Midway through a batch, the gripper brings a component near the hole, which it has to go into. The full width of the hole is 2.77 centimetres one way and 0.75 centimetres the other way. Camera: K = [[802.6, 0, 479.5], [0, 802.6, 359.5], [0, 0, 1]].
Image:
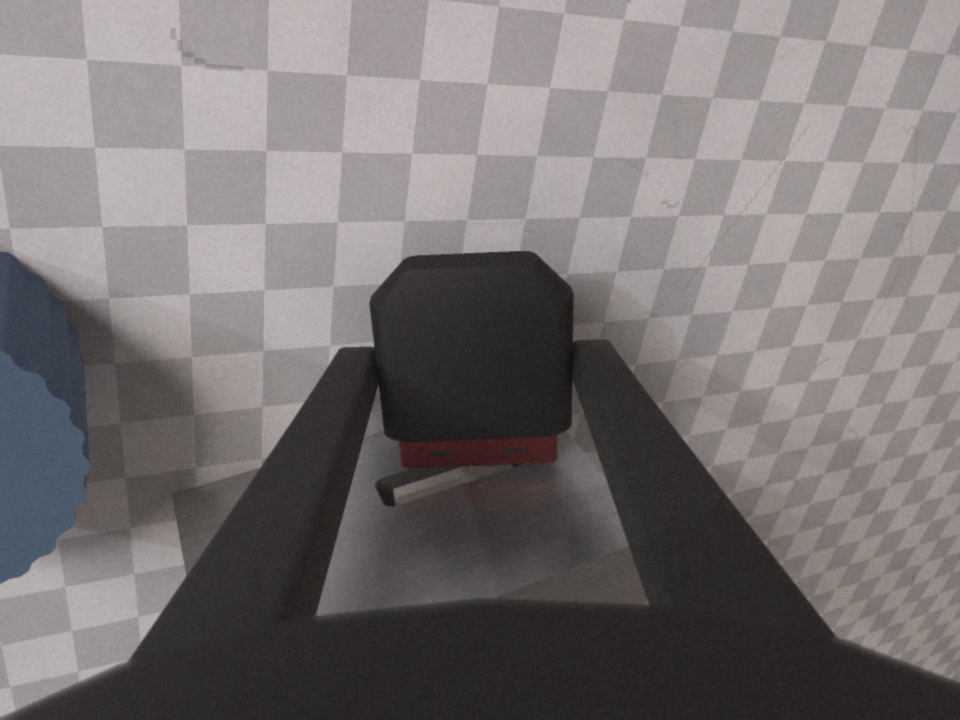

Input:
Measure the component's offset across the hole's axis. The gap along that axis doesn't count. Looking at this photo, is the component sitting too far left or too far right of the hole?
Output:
It's sitting too far right.
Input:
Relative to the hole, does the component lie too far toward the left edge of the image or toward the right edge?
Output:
It lies too far toward the right edge.
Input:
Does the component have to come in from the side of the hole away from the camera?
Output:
Yes
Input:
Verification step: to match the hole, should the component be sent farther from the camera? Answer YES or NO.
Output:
NO
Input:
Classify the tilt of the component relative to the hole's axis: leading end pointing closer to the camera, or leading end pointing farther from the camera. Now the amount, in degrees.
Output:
Closer, 7°
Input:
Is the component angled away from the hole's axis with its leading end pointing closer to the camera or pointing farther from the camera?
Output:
Closer
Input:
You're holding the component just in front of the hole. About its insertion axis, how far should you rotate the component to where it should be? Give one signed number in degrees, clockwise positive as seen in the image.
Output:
-23°
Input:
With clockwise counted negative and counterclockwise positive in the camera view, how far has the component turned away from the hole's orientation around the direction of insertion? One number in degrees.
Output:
-23°
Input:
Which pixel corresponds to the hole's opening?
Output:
(453, 470)
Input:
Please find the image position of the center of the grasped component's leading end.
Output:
(479, 454)
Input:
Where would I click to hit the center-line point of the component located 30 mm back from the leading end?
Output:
(471, 299)
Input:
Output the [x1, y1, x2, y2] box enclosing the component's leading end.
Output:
[400, 440, 558, 470]
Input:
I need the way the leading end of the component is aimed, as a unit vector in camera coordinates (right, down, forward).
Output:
[0.04, 0.89, 0.46]
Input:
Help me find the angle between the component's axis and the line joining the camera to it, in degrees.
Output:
56°
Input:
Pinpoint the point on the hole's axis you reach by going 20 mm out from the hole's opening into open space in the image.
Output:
(447, 379)
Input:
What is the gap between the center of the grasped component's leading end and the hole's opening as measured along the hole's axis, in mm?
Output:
1.6 mm
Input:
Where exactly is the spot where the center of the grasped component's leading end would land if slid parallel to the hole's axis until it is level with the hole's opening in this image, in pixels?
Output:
(479, 461)
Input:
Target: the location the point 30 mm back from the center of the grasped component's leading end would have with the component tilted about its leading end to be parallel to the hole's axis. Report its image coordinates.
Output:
(473, 310)
